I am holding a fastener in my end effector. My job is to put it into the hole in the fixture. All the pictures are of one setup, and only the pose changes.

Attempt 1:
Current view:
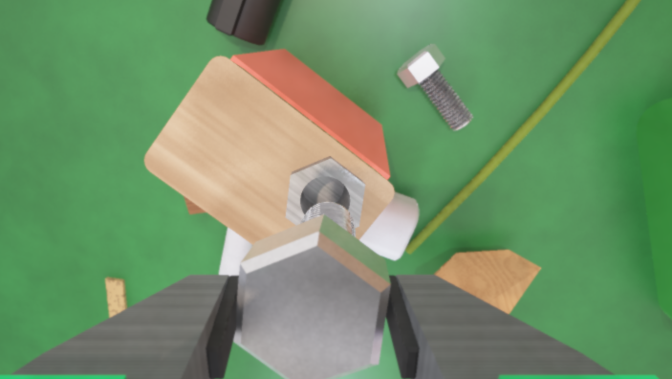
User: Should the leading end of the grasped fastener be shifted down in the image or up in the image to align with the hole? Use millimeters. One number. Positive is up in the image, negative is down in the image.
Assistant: 2
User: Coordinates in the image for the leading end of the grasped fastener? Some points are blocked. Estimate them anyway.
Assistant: (328, 226)
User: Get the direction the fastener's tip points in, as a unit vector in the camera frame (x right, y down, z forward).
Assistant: [0.10, -0.17, 0.98]

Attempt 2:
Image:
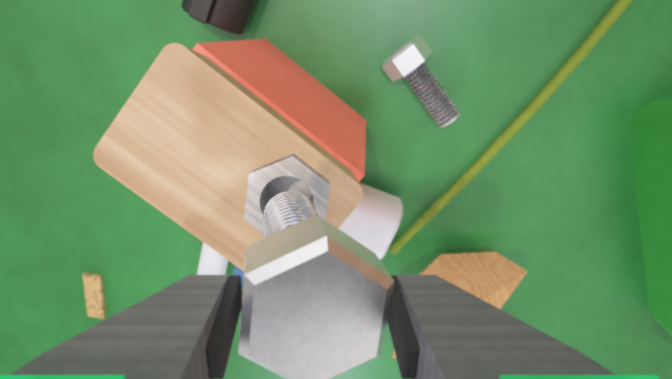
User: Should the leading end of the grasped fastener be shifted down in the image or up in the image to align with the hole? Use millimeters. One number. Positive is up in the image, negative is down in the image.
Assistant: 1
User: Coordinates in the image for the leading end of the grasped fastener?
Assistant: (289, 216)
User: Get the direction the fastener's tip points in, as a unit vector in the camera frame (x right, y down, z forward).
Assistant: [-0.14, -0.24, 0.96]

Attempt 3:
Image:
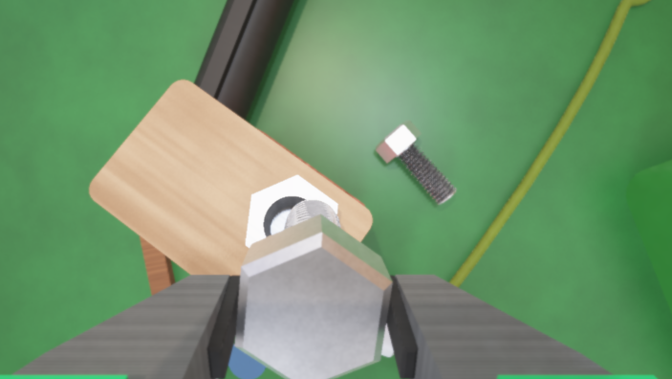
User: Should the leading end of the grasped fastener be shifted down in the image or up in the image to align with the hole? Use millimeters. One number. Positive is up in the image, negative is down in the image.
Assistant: 0
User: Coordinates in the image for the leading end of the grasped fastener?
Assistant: (312, 224)
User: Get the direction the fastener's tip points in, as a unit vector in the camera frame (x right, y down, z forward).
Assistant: [0.00, -0.19, 0.98]

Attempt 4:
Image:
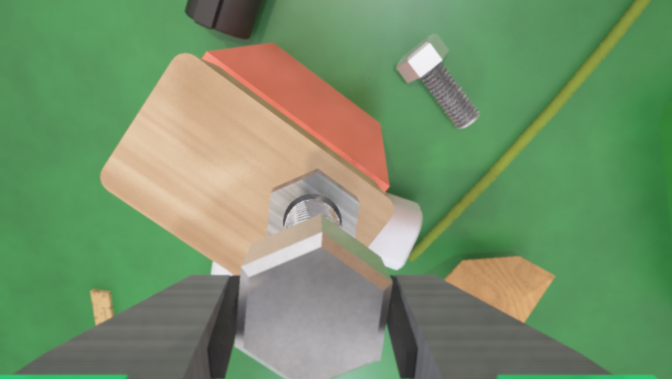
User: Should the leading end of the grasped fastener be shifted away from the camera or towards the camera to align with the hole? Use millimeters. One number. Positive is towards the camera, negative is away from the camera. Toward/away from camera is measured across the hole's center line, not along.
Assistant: 0
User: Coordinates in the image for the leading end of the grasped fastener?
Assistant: (312, 224)
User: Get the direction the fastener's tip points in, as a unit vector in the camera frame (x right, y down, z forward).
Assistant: [0.00, -0.19, 0.98]

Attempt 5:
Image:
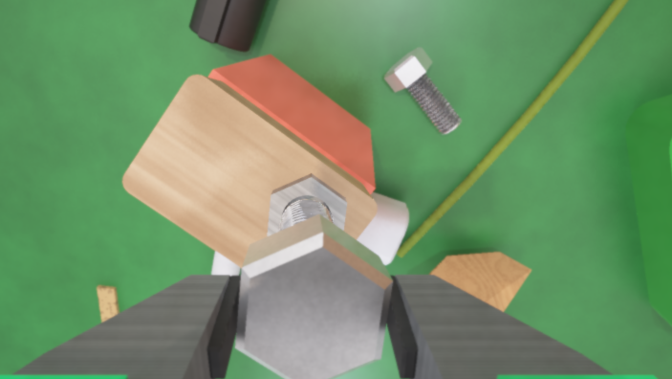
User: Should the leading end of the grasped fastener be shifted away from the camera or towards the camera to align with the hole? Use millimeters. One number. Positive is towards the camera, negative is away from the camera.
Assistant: -5
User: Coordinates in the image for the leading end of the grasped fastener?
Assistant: (306, 224)
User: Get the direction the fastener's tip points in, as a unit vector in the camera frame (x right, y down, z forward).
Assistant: [-0.04, -0.19, 0.98]

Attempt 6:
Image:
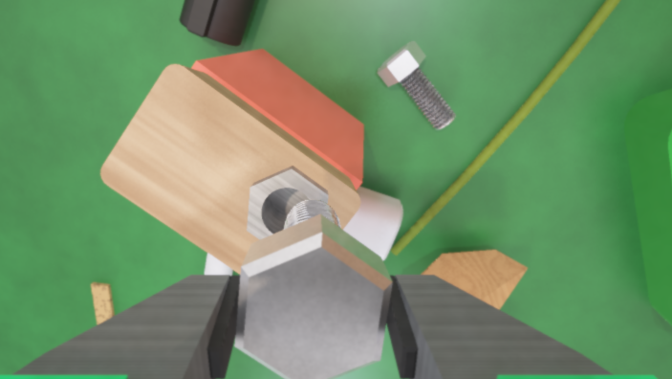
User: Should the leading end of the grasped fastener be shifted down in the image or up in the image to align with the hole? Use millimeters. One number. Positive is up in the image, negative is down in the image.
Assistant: -2
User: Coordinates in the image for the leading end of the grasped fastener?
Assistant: (312, 224)
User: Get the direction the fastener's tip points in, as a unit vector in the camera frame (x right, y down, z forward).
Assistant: [0.00, -0.19, 0.98]

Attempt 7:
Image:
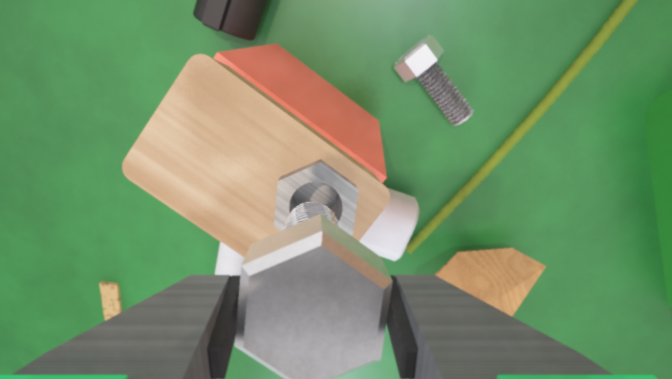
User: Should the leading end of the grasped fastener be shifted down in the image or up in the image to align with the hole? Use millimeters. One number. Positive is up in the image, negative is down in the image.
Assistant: 2
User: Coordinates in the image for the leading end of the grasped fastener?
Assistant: (311, 227)
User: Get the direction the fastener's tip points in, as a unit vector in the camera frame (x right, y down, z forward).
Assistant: [0.00, -0.17, 0.99]

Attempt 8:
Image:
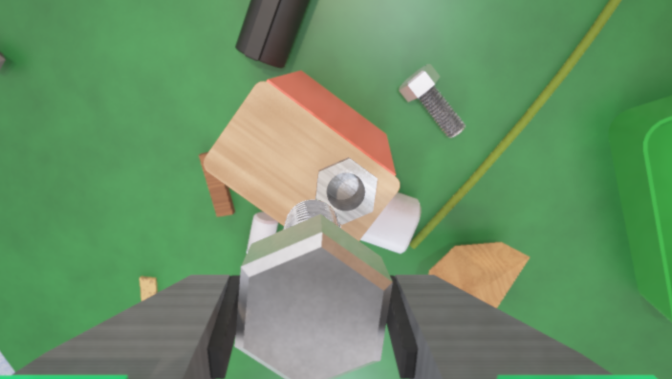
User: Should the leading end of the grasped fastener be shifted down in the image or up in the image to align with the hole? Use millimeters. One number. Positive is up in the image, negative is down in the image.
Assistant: -1
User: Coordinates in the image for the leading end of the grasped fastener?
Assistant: (312, 224)
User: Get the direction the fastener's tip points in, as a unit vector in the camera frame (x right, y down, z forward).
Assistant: [0.00, -0.19, 0.98]
